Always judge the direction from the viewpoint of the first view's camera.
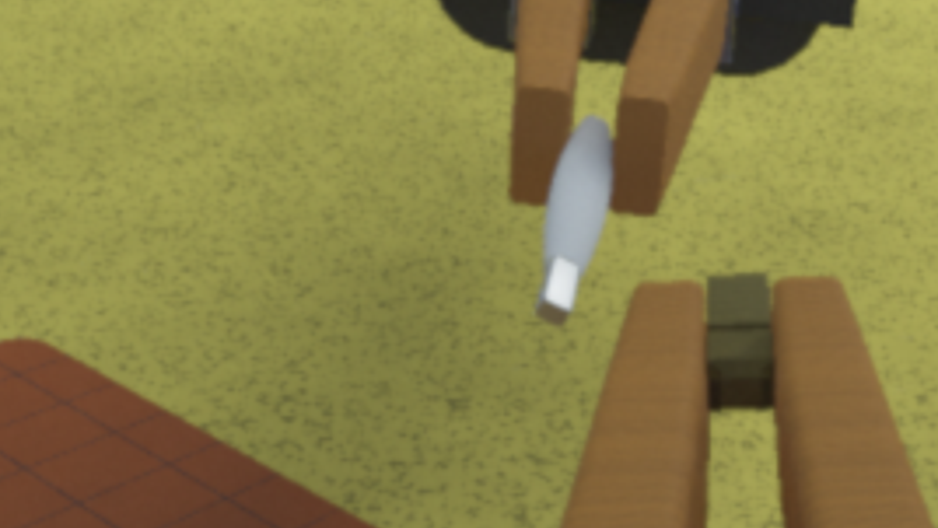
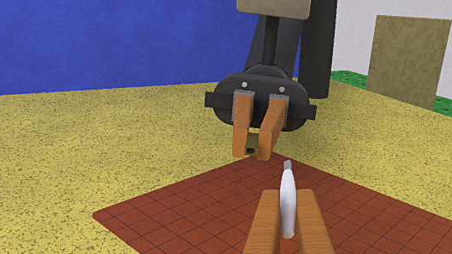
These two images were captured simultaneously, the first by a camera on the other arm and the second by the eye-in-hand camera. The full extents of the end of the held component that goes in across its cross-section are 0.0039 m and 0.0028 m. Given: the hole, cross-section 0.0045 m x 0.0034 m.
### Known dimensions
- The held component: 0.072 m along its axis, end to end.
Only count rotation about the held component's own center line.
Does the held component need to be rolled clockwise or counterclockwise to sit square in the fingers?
counterclockwise

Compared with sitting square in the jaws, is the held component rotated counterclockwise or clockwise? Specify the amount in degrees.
clockwise, 23°
